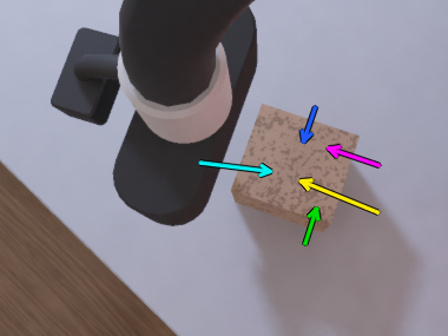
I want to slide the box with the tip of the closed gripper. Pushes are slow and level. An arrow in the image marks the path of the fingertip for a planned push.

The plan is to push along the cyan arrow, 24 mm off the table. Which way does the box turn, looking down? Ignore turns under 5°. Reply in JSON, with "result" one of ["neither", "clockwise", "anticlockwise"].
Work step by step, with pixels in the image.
The push goes from (200, 162) to (270, 171).
In the image, it goes mostly right.
The center of mass is at (293, 171).
The push's line passes through the center of mass.
Pushing right, through the center of mass, slides it with almost no turn.
Answer: {"result": "neither"}
